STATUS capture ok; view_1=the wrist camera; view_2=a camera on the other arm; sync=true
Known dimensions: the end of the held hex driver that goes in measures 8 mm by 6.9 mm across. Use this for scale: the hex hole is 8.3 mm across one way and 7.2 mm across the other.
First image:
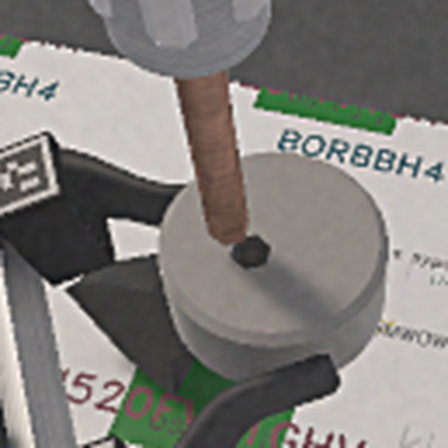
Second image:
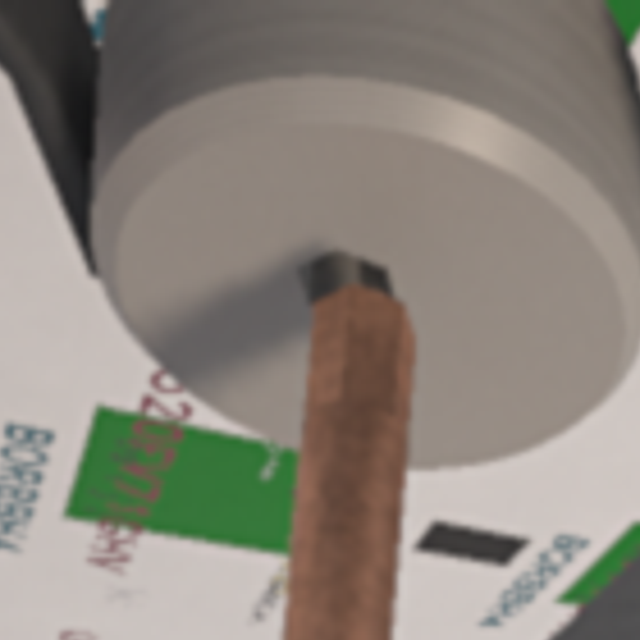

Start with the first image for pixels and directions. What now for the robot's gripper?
Tilt the held hex driver's back end 3.1° farther from the camera, pivoting on its tip. Roll it 4.8° clockwise, as seen from its back end. Shift the held hex driver 3.4 mm right and 1.9 mm closer to the camera. Then slide it straight in.
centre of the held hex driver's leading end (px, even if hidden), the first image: [229, 229]
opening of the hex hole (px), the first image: [250, 251]
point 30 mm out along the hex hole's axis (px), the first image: [237, 142]
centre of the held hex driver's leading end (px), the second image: [367, 316]
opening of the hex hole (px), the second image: [347, 286]
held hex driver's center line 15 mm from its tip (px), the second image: [350, 496]
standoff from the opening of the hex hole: 4.9 mm
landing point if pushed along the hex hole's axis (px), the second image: [368, 257]
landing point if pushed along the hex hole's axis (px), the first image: [231, 245]
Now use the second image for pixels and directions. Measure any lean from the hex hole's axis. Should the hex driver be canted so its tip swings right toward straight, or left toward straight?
Left
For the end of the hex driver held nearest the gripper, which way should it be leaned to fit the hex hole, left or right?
right
